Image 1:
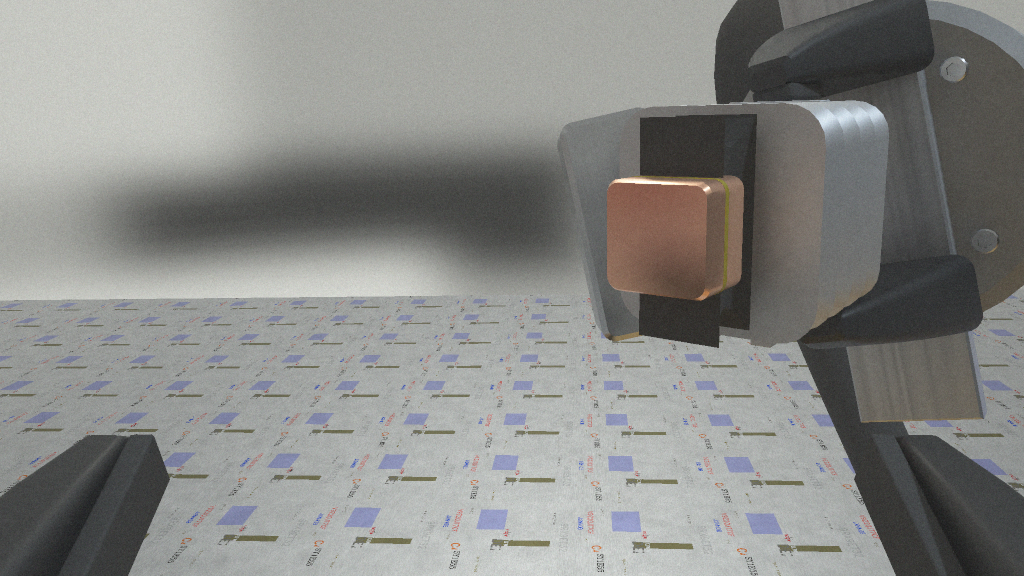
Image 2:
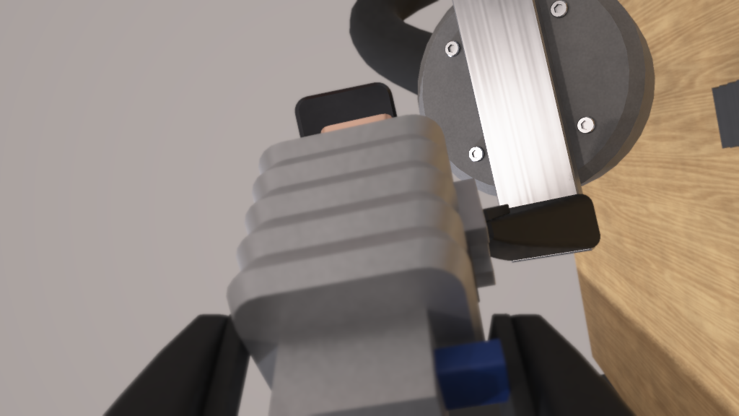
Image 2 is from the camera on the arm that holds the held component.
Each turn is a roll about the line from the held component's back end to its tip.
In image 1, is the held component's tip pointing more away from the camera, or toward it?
Toward
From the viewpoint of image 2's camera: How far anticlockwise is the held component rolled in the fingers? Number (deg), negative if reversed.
14
